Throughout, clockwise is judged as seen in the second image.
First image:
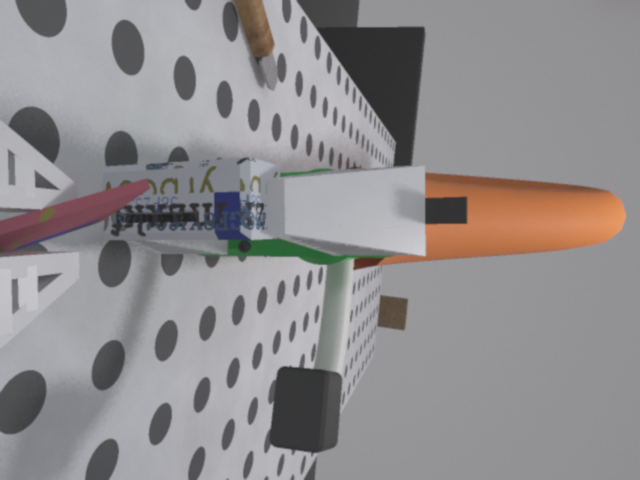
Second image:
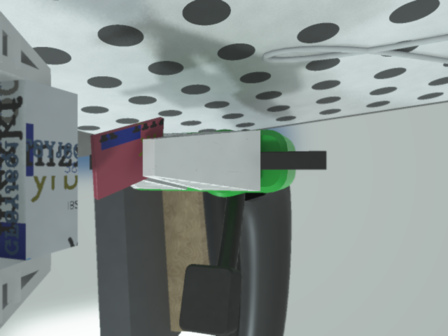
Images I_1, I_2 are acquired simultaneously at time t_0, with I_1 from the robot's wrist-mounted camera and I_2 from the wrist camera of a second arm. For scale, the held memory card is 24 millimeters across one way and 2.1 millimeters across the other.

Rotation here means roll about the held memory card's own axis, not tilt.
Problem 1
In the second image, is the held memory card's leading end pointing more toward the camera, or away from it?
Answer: Toward
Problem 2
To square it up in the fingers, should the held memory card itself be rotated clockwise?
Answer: No
